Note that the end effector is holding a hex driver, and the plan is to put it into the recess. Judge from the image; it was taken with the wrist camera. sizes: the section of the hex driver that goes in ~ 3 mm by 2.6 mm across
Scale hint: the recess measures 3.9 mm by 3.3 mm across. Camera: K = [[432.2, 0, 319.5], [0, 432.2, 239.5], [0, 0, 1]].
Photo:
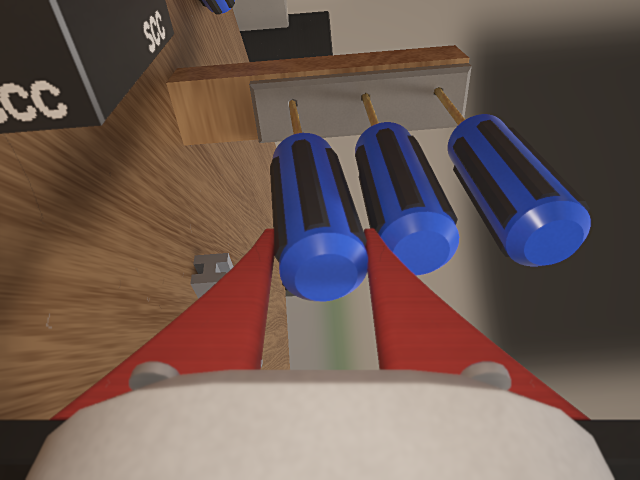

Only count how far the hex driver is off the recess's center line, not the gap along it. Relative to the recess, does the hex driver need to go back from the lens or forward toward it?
Back from the lens, 2.4 mm.

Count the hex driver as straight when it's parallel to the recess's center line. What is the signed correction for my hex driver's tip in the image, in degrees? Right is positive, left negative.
4°

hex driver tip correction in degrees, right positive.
4
